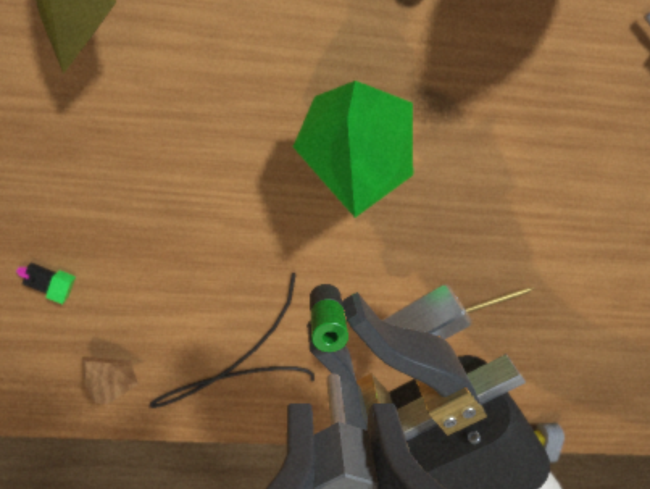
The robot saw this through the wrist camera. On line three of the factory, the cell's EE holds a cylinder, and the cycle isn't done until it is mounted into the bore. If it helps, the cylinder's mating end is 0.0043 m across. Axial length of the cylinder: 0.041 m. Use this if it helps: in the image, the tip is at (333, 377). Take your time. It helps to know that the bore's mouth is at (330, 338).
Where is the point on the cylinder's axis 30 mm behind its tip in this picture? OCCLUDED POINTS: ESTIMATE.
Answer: (342, 458)

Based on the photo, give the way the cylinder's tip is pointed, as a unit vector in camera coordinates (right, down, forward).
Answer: [0.00, -0.48, 0.88]

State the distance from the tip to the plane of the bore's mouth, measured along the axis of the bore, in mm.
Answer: 14 mm

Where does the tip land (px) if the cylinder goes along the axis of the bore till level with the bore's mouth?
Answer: (329, 349)

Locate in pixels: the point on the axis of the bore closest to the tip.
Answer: (333, 366)

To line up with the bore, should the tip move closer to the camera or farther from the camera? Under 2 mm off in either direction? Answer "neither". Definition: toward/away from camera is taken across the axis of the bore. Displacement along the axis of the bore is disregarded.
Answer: closer

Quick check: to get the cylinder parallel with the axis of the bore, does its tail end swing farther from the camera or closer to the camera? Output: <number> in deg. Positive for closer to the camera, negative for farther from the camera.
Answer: 0
